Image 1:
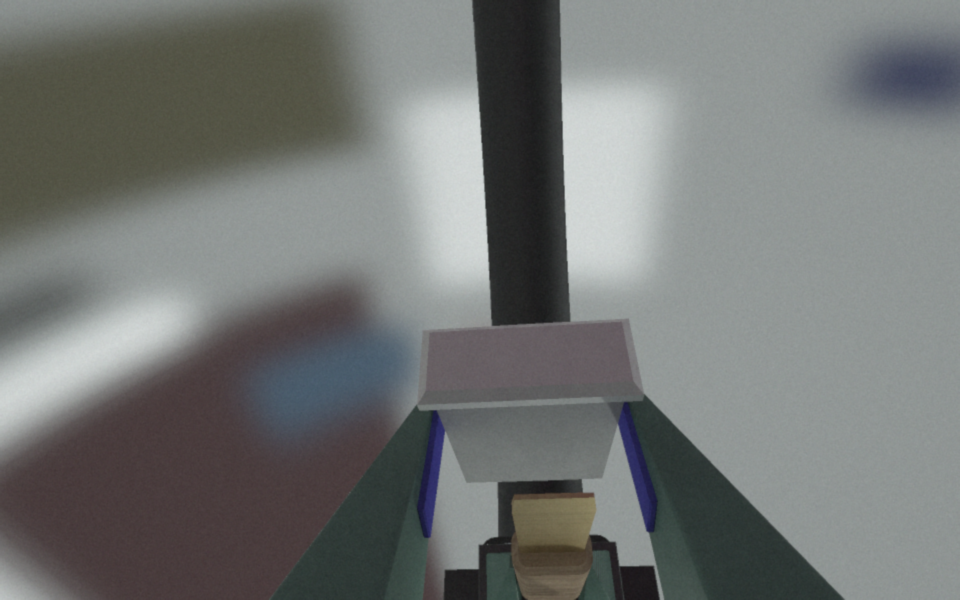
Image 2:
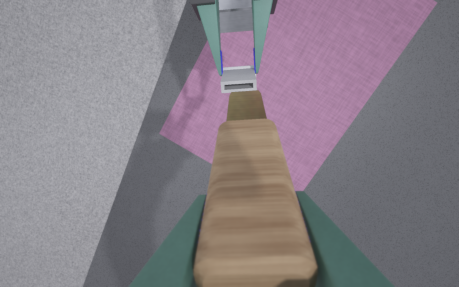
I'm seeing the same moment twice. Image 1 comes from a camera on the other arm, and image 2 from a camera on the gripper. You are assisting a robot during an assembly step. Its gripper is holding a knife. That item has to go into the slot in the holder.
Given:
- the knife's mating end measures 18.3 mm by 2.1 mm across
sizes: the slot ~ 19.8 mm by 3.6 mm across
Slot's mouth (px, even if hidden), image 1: (532, 459)
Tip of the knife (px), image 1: (554, 496)
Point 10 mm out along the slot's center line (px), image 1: (533, 476)
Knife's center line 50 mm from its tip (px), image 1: (551, 545)
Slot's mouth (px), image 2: (238, 86)
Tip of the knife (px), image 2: (244, 91)
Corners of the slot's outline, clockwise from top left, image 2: (223, 84), (253, 82), (253, 88), (224, 90)
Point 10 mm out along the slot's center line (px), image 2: (238, 91)
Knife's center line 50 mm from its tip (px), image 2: (246, 128)
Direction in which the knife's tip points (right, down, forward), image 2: [0.04, -0.49, 0.87]
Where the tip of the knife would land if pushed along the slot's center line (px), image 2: (244, 83)
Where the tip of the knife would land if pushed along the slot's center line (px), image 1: (555, 467)
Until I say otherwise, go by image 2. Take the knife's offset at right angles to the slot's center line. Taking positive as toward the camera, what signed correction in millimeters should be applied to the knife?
-2 mm
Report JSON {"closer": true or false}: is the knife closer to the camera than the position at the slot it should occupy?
{"closer": true}
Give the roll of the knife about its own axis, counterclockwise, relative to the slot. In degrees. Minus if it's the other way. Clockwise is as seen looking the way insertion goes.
0.0
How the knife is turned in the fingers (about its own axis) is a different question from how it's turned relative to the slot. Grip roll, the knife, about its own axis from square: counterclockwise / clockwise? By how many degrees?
0.0°
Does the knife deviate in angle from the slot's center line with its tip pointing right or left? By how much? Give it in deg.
0.0°
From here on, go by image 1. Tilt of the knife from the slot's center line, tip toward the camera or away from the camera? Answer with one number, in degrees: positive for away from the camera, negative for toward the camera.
0.0
